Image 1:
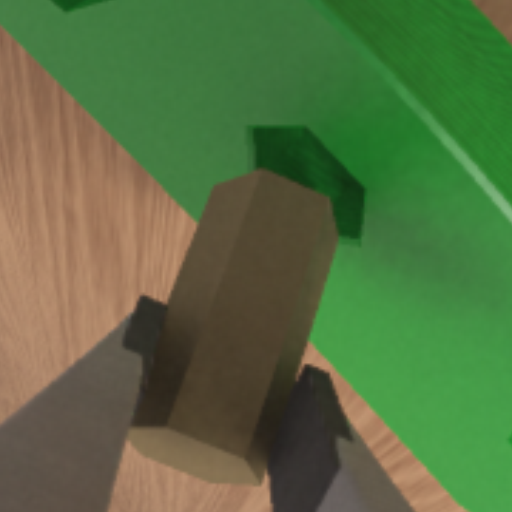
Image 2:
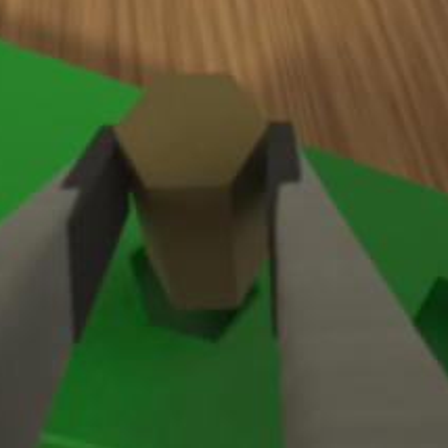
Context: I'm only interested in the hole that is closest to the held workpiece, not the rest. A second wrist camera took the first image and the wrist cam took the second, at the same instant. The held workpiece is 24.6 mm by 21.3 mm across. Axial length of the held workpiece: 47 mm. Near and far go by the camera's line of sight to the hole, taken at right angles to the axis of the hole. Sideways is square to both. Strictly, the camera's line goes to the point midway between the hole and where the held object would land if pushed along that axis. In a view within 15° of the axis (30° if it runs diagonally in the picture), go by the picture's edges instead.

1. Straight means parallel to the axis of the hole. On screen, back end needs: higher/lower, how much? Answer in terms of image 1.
Higher, 22°
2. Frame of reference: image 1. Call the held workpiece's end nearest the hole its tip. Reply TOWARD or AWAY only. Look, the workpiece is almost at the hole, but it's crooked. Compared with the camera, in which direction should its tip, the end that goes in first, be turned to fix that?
TOWARD
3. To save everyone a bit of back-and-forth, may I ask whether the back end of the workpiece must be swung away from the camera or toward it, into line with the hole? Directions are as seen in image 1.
Away
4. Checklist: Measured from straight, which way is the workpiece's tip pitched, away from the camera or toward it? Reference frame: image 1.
The tip is pitched 5° away from the camera.
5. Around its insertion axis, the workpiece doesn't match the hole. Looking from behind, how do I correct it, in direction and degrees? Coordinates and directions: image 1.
Clockwise by 9°
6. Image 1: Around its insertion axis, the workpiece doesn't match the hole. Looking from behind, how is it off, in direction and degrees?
Counter-clockwise by 9°
